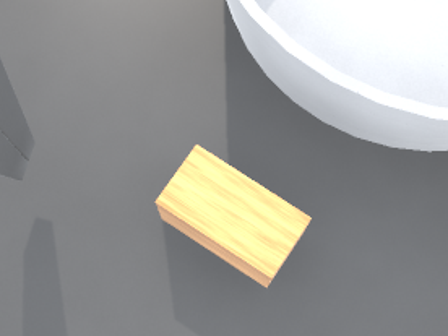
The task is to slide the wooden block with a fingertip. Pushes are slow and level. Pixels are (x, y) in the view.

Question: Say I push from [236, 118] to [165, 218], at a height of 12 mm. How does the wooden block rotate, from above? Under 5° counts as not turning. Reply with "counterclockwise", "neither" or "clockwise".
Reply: counterclockwise

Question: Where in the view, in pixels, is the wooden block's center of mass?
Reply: [232, 218]
